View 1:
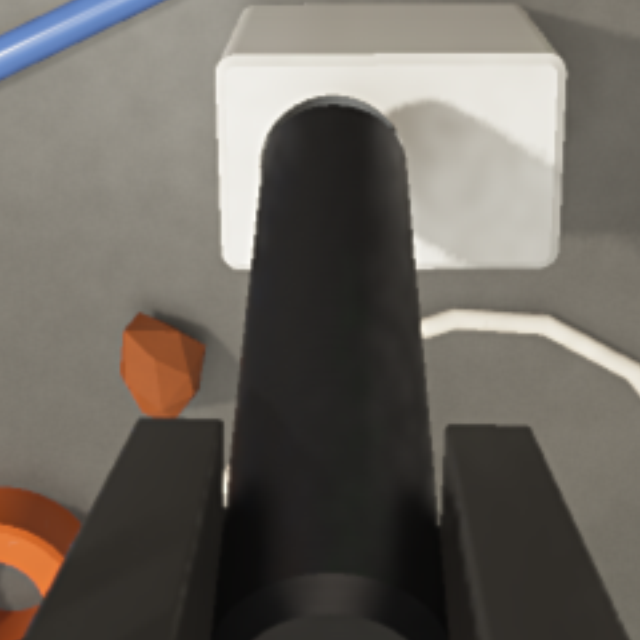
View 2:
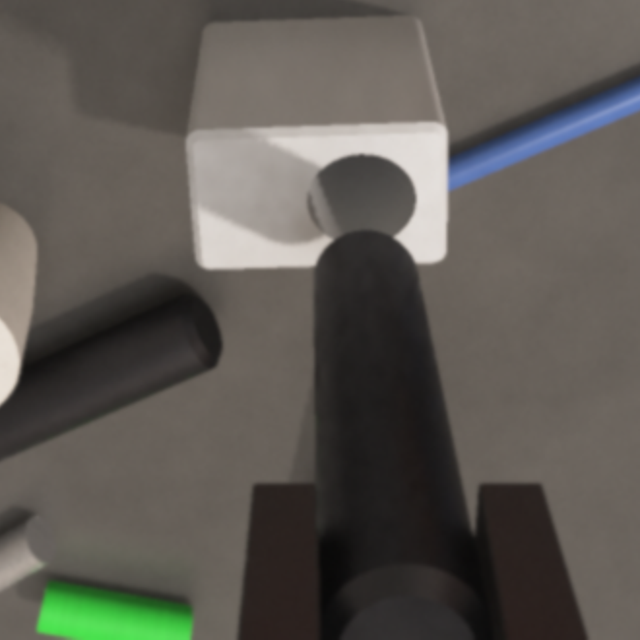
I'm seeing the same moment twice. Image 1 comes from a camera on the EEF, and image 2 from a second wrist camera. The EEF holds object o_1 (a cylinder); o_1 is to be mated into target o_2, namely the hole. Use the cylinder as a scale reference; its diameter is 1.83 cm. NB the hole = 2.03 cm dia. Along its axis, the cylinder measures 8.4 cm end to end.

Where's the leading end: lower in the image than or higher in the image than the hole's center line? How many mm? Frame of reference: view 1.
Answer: higher, 4.6 mm
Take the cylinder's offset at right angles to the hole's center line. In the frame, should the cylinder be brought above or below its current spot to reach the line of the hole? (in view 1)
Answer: Below
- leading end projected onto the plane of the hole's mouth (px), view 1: (335, 134)
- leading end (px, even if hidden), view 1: (334, 163)
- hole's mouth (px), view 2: (361, 200)
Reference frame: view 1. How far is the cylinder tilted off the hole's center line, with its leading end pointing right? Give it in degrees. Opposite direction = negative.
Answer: -0.3
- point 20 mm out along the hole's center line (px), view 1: (331, 209)
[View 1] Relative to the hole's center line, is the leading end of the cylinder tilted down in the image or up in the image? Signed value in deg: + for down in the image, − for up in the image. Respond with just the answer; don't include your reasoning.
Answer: -11.9
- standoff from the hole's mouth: 15.2 mm
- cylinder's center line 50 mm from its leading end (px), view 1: (332, 402)
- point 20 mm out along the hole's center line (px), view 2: (368, 270)
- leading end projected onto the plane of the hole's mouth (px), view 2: (360, 221)
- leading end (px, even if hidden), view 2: (365, 274)
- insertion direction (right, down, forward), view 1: [-0.01, -0.31, 0.95]
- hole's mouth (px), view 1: (333, 167)
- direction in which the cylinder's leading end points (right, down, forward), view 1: [-0.01, -0.50, 0.86]
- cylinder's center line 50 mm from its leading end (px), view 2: (384, 450)
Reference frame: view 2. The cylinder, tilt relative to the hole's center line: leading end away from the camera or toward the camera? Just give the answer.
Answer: away
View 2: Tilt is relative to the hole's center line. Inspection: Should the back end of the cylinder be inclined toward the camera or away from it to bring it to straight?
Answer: The back end should be inclined 11.9° away from the camera.
